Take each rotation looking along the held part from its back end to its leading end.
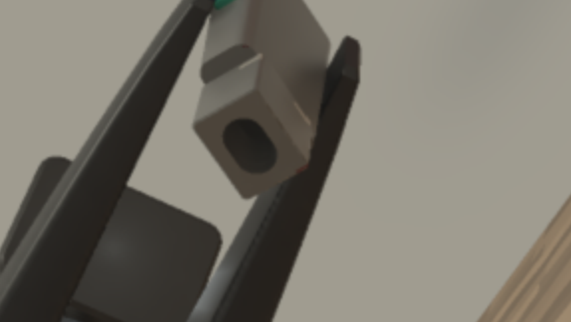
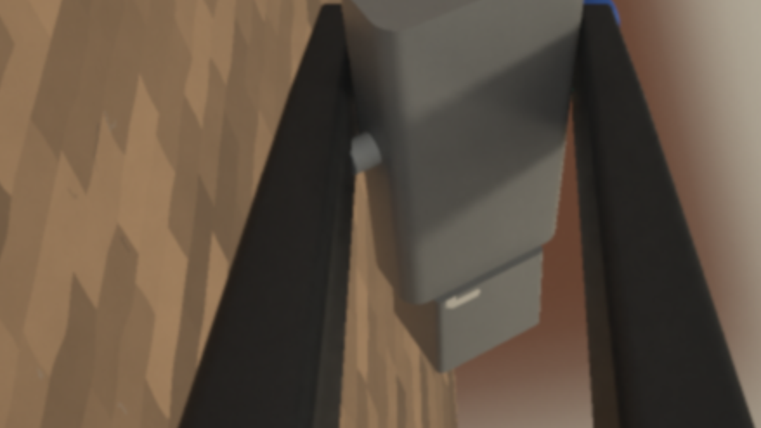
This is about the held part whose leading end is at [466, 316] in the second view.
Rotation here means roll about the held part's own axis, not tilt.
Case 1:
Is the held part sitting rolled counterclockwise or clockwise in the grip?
Counterclockwise
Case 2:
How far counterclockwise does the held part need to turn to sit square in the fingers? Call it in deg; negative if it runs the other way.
-32
